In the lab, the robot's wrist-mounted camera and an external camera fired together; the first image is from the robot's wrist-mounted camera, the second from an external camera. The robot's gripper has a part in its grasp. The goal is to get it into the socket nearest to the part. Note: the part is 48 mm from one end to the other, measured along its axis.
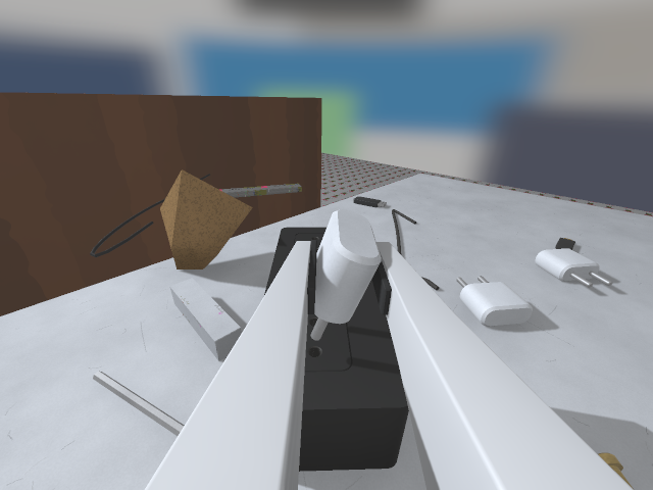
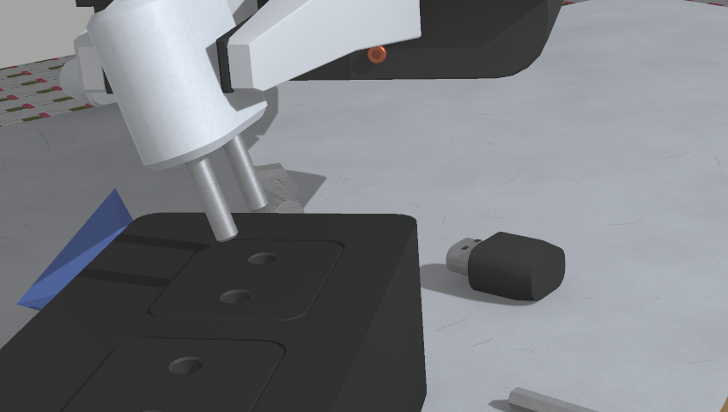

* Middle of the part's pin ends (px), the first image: (316, 320)
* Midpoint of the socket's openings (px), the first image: (314, 335)
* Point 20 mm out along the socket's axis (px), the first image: (314, 301)
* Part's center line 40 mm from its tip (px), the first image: (348, 248)
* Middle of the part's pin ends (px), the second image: (244, 223)
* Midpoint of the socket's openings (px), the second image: (250, 276)
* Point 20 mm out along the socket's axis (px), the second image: (239, 182)
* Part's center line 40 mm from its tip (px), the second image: (167, 33)
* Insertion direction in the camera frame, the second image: [0.07, 0.94, 0.34]
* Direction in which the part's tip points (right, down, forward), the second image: [0.35, 0.91, 0.20]
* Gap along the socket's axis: 10.8 mm
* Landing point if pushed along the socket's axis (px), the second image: (250, 273)
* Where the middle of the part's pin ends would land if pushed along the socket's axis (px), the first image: (316, 338)
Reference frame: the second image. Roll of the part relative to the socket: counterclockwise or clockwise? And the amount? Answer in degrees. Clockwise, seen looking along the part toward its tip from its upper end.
Clockwise, 1.4°
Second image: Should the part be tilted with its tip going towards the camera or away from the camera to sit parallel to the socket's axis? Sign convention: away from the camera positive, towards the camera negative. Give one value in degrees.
9.5
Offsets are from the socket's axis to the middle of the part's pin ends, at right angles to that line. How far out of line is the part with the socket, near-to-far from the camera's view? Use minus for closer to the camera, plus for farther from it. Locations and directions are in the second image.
+1.7 mm
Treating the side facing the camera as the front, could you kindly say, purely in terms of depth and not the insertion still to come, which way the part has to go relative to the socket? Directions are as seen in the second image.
Toward the front
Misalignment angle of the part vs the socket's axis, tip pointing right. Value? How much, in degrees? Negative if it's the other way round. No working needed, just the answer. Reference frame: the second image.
15.6
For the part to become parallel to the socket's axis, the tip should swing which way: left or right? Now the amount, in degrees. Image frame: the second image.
Left, 15.6°
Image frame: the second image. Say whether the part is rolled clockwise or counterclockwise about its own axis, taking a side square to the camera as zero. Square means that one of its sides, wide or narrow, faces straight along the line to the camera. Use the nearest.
Clockwise
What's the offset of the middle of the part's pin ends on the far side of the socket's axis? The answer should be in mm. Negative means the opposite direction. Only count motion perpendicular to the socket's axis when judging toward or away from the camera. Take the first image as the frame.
-1.6
